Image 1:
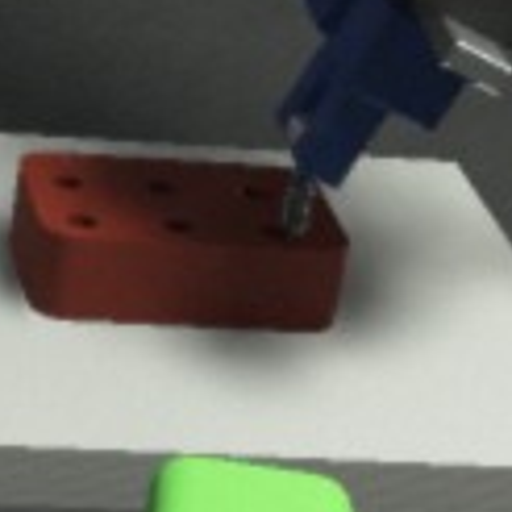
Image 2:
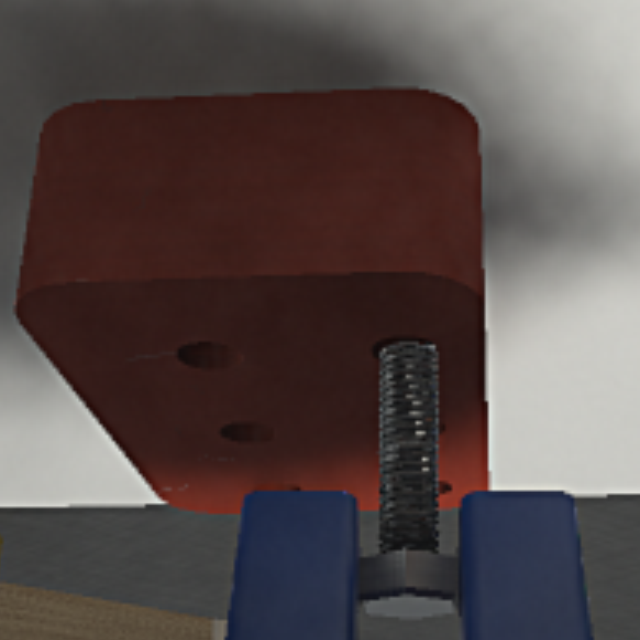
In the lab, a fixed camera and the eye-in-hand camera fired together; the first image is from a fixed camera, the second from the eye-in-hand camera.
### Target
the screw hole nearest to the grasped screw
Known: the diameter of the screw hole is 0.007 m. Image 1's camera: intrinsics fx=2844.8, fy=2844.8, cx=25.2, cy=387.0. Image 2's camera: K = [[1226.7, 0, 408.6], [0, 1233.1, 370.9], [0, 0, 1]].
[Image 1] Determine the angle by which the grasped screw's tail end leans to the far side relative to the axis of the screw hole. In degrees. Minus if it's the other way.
0
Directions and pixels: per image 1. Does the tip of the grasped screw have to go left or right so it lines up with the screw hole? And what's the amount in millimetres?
4.0 mm left
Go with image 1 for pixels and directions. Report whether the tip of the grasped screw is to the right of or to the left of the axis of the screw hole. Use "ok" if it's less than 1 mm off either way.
right
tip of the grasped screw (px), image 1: (294, 226)
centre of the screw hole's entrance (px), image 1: (274, 232)
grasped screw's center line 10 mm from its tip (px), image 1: (301, 185)
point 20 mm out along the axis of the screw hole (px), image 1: (290, 150)
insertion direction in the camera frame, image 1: [-0.13, 0.88, 0.46]
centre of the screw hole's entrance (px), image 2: (404, 350)
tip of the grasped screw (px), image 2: (409, 352)
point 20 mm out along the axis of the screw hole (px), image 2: (404, 535)
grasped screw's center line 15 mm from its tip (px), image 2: (409, 493)
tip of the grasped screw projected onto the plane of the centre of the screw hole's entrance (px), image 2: (408, 334)
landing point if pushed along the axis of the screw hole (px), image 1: (292, 234)
